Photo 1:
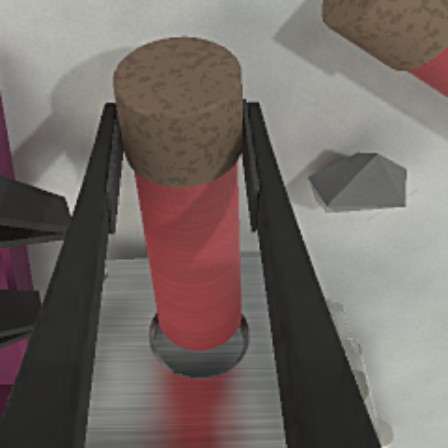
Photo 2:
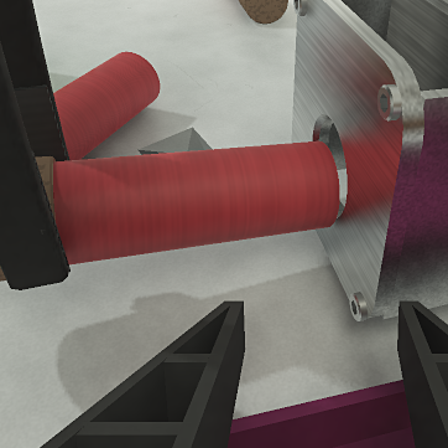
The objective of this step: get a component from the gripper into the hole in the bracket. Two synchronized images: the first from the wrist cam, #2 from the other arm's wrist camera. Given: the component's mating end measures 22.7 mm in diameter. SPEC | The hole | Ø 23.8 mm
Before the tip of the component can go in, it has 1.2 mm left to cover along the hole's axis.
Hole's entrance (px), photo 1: (199, 333)
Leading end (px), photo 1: (199, 312)
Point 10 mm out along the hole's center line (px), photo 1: (198, 309)
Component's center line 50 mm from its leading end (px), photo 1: (187, 185)
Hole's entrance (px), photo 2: (328, 165)
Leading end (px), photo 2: (321, 184)
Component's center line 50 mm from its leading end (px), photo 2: (119, 206)
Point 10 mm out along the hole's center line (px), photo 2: (290, 171)
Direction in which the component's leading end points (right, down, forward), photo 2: [0.92, -0.08, 0.38]
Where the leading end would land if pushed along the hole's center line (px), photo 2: (326, 183)
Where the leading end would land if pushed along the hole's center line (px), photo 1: (199, 314)

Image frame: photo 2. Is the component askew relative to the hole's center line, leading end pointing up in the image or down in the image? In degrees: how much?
Down, 2°

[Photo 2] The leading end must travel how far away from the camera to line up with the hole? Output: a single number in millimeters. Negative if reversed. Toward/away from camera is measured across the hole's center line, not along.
-3.8

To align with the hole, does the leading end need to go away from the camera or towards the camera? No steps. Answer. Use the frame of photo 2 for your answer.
Towards

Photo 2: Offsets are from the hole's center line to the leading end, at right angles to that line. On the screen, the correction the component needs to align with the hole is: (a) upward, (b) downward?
(a) upward

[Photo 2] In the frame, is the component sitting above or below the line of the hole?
Below

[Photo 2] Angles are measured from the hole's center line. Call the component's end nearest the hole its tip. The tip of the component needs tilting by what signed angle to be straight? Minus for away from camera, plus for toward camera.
+5°

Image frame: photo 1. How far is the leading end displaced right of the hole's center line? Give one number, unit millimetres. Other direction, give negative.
+0.3
